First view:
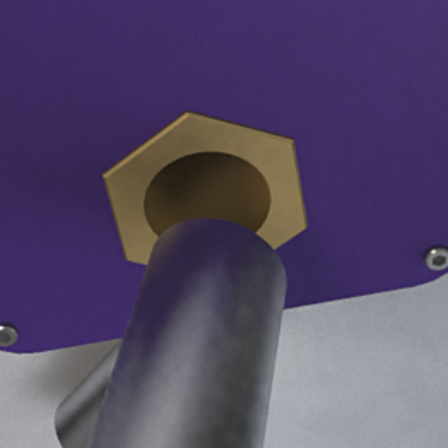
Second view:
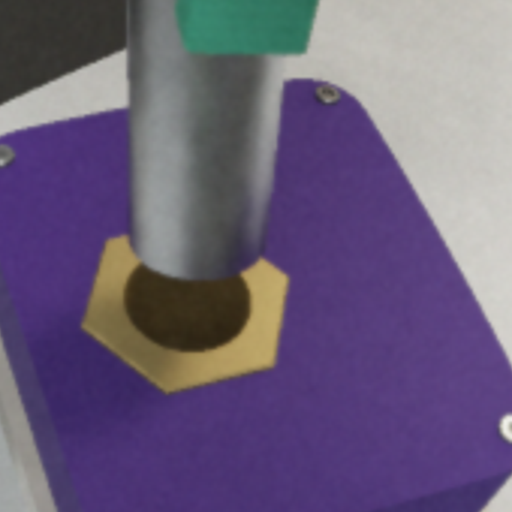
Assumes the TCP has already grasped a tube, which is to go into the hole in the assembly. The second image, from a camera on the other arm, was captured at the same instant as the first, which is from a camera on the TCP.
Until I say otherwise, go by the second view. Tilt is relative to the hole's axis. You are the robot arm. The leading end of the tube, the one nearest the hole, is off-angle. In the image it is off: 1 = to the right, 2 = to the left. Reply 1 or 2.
1
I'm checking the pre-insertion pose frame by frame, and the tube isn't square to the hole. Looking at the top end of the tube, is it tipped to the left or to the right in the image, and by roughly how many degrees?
To the left, about 4.5°
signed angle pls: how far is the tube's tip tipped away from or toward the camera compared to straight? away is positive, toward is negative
-15.1°
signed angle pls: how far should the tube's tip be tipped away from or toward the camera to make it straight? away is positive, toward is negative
+15.1°
